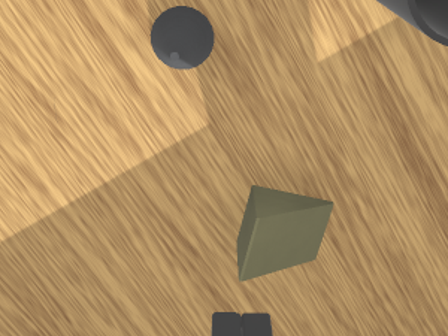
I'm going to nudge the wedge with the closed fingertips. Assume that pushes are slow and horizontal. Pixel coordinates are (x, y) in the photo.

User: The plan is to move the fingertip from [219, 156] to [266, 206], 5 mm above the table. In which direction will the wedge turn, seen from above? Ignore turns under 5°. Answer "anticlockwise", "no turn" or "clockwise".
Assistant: clockwise
